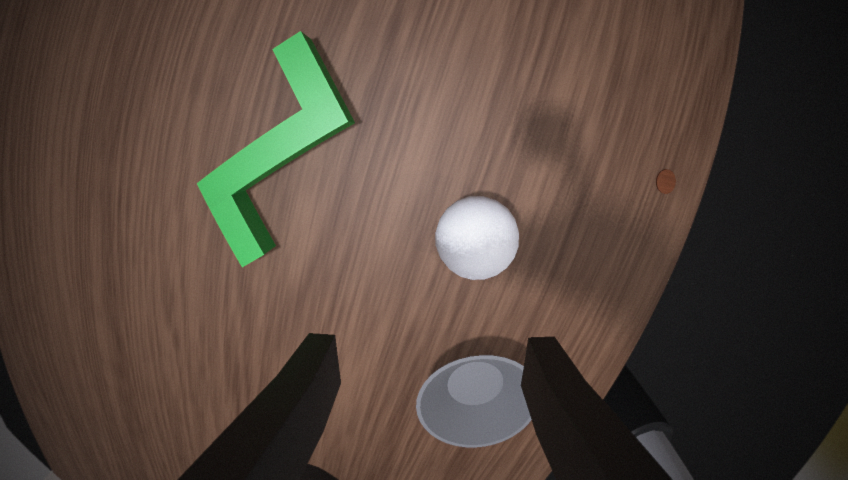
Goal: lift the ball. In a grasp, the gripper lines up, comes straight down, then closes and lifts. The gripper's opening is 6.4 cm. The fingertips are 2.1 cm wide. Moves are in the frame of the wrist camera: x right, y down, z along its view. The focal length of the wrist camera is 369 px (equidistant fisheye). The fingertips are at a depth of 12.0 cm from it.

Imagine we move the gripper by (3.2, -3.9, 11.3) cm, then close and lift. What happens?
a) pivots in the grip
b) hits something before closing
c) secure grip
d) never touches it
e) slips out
e

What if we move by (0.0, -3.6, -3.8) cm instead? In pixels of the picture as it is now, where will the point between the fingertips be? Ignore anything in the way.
(435, 265)

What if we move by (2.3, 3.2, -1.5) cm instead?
(502, 464)

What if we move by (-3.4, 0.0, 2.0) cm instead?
(345, 345)

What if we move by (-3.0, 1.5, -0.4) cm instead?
(343, 406)

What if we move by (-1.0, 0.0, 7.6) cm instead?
(410, 317)

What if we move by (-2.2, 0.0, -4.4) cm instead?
(339, 423)

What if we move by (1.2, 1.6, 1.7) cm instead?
(461, 386)

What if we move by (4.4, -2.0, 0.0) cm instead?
(559, 303)
